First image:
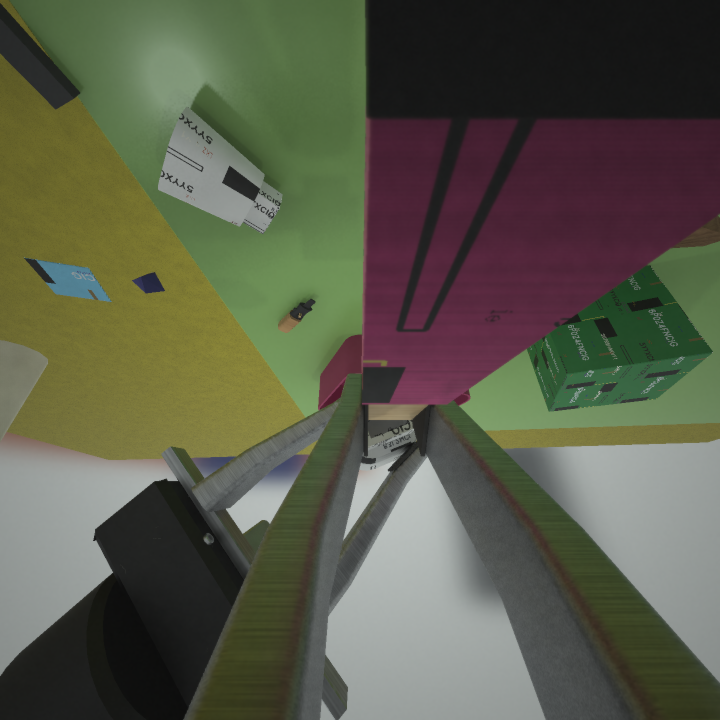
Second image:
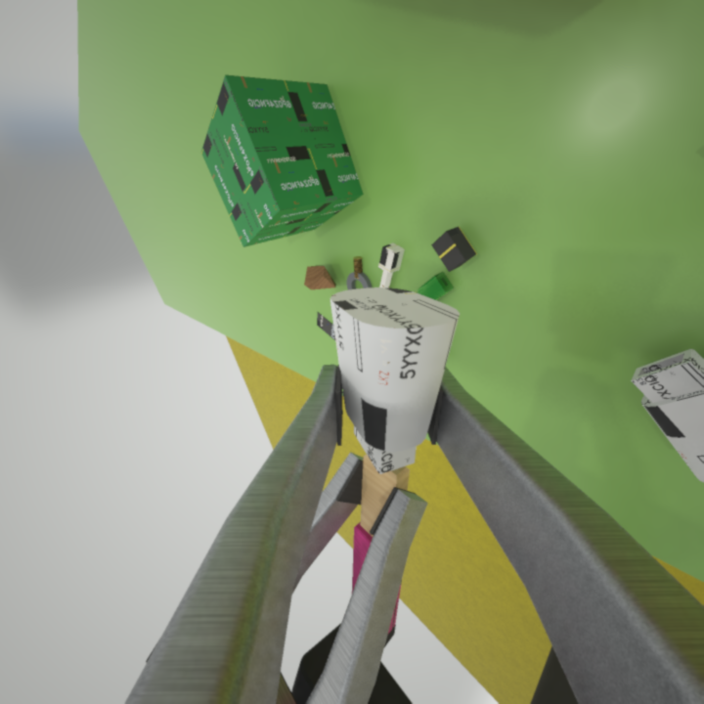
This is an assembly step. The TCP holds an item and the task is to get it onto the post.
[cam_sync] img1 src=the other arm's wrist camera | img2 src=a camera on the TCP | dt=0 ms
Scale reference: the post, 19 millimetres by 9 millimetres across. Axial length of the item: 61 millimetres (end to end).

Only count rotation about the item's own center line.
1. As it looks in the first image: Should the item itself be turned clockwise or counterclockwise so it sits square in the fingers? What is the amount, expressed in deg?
Counterclockwise, 21.8 deg

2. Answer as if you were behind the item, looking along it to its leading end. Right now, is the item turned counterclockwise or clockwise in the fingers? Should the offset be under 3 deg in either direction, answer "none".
Counterclockwise

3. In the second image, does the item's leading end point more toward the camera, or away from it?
Away
